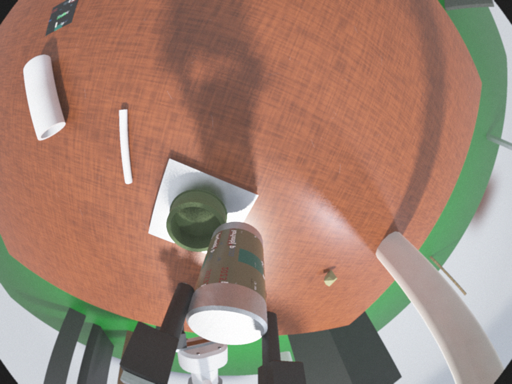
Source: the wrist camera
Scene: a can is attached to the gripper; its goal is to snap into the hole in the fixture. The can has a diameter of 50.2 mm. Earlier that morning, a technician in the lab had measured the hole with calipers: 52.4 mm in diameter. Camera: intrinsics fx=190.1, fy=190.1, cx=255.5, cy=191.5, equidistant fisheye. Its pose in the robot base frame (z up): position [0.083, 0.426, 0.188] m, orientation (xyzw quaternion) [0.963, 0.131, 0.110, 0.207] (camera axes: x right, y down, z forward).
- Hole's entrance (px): [195, 229]
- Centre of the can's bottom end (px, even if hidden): [237, 242]
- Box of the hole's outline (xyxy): [170, 206, 221, 248]
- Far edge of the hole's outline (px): [196, 248]
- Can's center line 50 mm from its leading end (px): [232, 279]
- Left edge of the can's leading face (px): [214, 239]
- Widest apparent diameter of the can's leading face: 47 px
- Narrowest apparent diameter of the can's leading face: 37 px
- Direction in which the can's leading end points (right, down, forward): [0.00, -0.35, 0.93]
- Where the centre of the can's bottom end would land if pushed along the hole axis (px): [236, 235]
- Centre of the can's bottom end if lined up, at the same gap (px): [194, 236]
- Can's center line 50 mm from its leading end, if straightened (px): [242, 282]

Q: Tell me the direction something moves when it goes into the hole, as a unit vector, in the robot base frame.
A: [0.00, 0.00, -1.00]

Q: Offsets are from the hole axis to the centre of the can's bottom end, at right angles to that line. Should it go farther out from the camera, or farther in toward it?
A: Farther in toward the camera, 5.2 mm.

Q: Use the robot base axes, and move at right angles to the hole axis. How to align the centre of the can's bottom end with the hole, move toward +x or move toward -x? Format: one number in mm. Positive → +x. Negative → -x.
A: -42.0

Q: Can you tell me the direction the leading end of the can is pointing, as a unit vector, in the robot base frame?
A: [0.17, -0.03, -0.98]

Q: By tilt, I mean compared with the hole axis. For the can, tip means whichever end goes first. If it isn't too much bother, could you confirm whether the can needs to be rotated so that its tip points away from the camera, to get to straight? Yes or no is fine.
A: No

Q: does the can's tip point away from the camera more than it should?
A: yes

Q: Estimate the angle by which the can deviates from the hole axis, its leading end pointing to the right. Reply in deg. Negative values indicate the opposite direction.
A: 10

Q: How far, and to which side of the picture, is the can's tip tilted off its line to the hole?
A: 10° to the right
